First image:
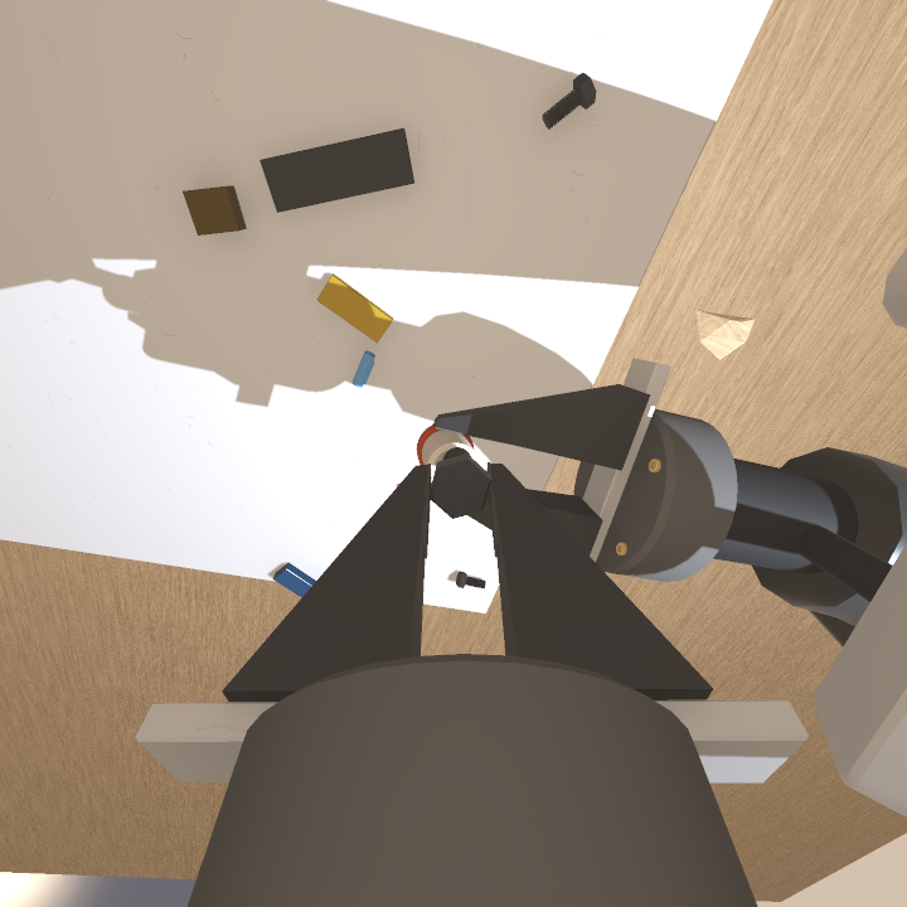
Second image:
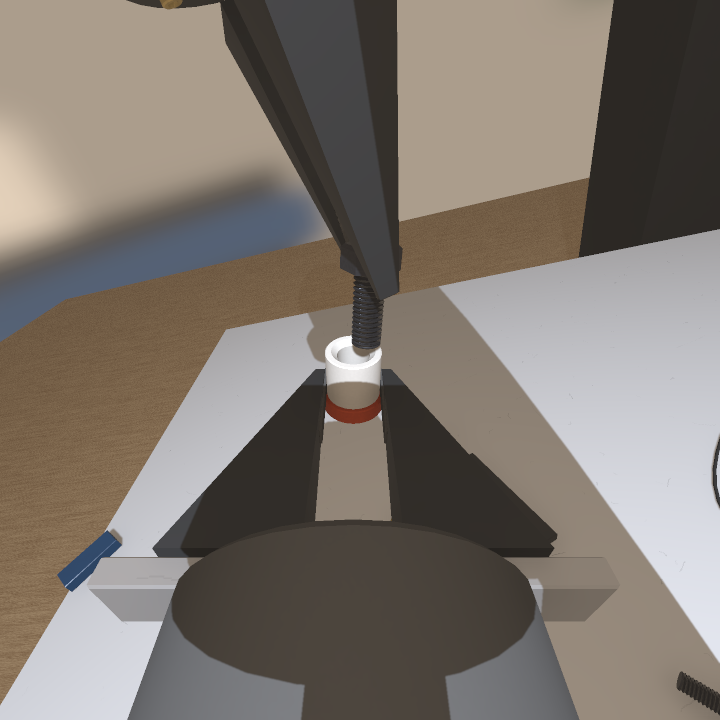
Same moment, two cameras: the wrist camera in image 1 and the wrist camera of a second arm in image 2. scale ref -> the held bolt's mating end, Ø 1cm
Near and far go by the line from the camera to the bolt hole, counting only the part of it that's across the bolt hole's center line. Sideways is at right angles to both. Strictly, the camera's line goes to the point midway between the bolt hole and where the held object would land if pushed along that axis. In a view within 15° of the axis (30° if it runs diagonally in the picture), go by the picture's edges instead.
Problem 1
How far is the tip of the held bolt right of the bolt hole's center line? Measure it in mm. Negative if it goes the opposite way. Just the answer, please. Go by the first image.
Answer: 2.4
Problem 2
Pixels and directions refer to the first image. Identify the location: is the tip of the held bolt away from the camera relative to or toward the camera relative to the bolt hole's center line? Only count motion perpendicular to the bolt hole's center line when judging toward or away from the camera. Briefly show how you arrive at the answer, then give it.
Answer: The first image: leading end at (457, 460), bolt hole at (453, 469)
The second image: leading end at (366, 343), bolt hole at (353, 350)
Let g be the gap along the axis, d the offset away from the first image's camera, and s the offset to the right in the first image
s ≈ 2.4 mm
In the first image it looks -2.1 mm out along the axis: 0.38 g + 0.92 d - 0.02 s = -2.1
In the second image it looks 2.5 mm out along the axis: 0.81 g - 0.37 d - 0.46 s = 2.5
Solving: g = 2.9 mm, d = -3.4 mm
Final answer: Toward
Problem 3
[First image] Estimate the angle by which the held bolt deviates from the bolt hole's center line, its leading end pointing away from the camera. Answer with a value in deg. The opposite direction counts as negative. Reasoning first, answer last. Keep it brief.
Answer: If it were straight, the held bolt would be seen about 22° from end-on
It's seen about 15° from end-on
Its rear end leans 22 - 15 = 7° toward the camera, so its leading end points away from the camera
Final answer: 7
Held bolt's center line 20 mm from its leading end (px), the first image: (459, 478)
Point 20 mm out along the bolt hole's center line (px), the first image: (464, 491)
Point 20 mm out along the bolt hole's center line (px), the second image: (353, 296)
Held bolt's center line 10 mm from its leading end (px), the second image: (367, 314)
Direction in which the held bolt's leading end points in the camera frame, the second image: [-0.04, 0.87, 0.49]
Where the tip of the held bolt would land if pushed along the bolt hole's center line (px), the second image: (365, 350)
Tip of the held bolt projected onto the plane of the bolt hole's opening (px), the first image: (456, 458)
